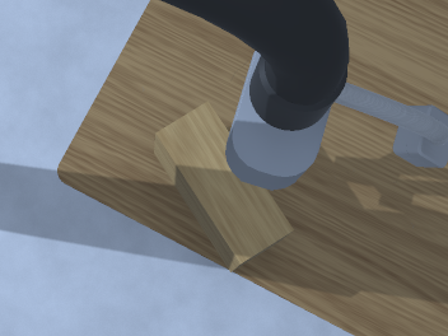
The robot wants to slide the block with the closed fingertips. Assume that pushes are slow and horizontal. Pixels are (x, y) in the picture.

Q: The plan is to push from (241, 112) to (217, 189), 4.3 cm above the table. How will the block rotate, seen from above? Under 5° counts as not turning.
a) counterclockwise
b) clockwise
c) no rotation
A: a
